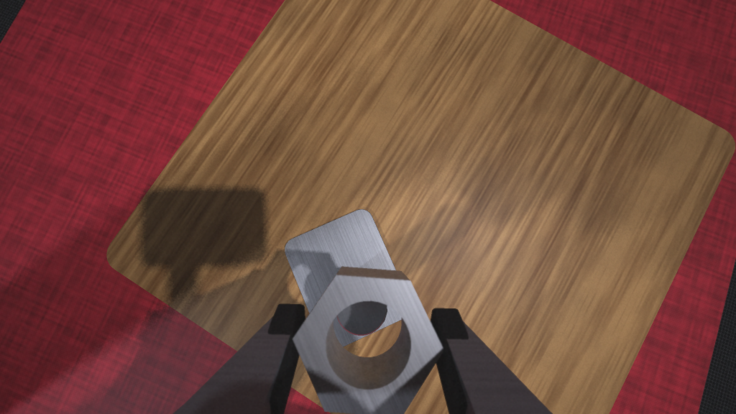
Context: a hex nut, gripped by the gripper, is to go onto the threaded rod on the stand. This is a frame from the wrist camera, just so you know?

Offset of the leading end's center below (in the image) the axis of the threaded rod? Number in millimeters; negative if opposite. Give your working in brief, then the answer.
Leading end at (367, 321), threaded rod at (361, 309)
Gap along the axis ≈ 23.3 mm
Pushed straight on, it lands at (367, 306)
Its miss has a component of 3.3 px up in the image
Scale that way ≈ 2.3 px/mm
Offset = 3.3 / 2.3 = 1.4 mm
Answer: -1.4
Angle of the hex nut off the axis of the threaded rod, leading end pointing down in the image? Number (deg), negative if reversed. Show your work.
Leading end at (367, 321)
20 mm back along its center line: (368, 344)
If it were straight, that would be at (367, 342)
The difference has a component of 1.8 px down in the image
At about 3.57 px/mm, that's 1.8 / 3.57 = 0.5 mm
Its tail end leans asin(0.5 / 20) = 1° that way, so its leading end points up in the image
Answer: -1
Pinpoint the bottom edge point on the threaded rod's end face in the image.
(361, 334)
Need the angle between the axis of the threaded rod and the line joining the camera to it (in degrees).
14
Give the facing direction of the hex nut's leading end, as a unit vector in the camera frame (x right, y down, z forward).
[-0.02, 0.09, 1.00]
